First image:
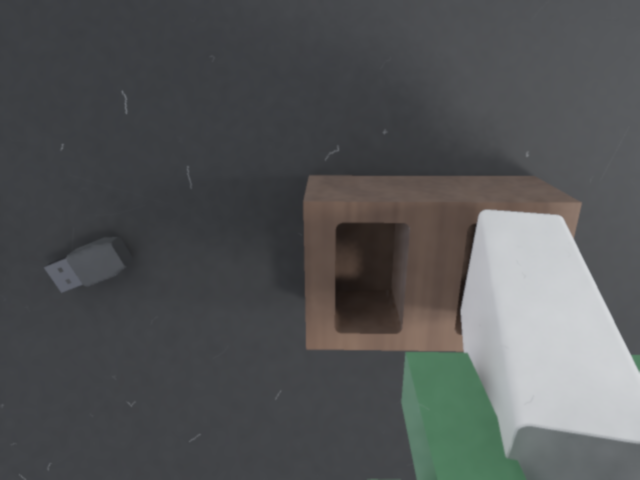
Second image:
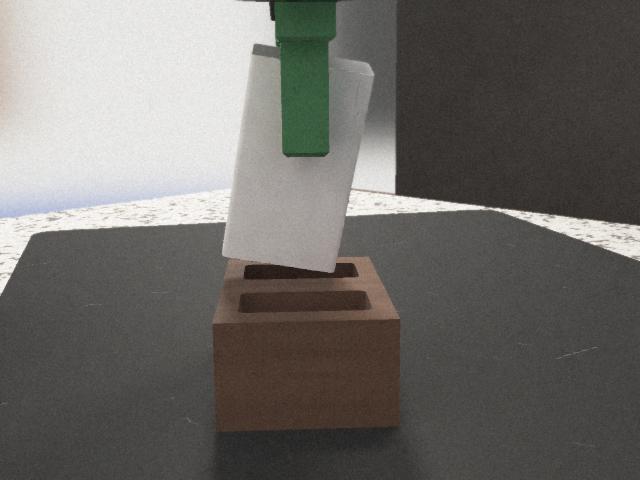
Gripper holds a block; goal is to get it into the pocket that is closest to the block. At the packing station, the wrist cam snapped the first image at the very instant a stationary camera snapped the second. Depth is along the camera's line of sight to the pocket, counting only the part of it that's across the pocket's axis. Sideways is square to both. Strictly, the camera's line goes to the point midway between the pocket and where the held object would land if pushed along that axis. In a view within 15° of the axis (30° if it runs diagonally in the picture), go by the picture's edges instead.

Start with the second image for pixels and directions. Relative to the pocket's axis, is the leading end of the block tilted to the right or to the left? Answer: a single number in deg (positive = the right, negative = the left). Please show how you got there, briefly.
Leading end at [278, 252]
30 mm back along its center line: [292, 171]
If it were straight, that would be at [277, 166]
The difference has a component of 15.9 px to the right
At about 2.98 px/mm, that's 15.9 / 2.98 = 5.3 mm
Its tail end leans asin(5.3 / 30) = 10° that way, so its leading end points to the left
So: -10
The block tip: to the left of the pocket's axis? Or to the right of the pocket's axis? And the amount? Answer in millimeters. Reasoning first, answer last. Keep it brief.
Leading end at [278, 252], pocket at [300, 270]
Gap along the axis ≈ 6.6 mm
Pushed straight in, it lands at [279, 271]
Its miss has a component of 21.6 px to the left
Scale that way ≈ 2.87 px/mm
Offset = 21.6 / 2.87 = 7.5 mm
So: 7.5 mm left
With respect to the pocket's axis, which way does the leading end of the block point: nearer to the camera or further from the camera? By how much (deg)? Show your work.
If it were straight, the block would be seen about 78° from end-on
It's seen about 67° from end-on
Its tail end leans 78 - 67 = 11° nearer to the camera, so its leading end points further from the camera
So: 11° further
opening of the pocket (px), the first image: [496, 282]
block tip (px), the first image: [507, 269]
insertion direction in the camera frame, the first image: [0.03, -0.37, 0.93]
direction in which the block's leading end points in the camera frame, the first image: [0.22, -0.52, 0.82]
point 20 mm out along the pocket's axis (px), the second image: [299, 214]
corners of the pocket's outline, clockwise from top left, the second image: [245, 264], [353, 262], [359, 277], [242, 279]
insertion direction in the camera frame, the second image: [0.01, 0.98, 0.20]
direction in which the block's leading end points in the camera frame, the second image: [-0.18, 0.91, 0.37]
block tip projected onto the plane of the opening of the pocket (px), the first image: [499, 260]
